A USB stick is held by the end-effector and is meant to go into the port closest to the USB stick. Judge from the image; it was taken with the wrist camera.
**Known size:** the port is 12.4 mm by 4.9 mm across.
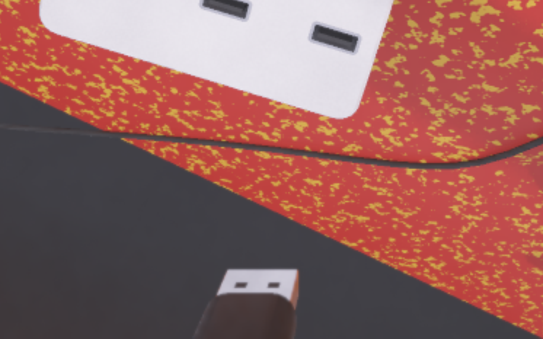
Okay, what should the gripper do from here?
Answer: Tilt the USB stick's rear end 18° farther from the camera, pivoting on its tip. Turn it 17° clockwise, as seen from its rear end. Move the USB stick 1 mm left and 1 mm farther from the camera. Then slide it straight in.
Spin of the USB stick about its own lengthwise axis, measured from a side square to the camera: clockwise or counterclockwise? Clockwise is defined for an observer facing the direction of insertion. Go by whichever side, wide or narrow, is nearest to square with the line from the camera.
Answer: Counterclockwise
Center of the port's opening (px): x=334, y=38
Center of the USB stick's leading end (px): x=262, y=282
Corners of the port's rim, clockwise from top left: x=315, y=23, x=358, y=37, x=354, y=52, x=310, y=39
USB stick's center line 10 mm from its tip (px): x=252, y=312
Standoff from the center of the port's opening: 90 mm
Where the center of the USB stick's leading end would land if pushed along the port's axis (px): x=337, y=36
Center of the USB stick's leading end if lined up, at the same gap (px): x=258, y=284
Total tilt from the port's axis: 18°
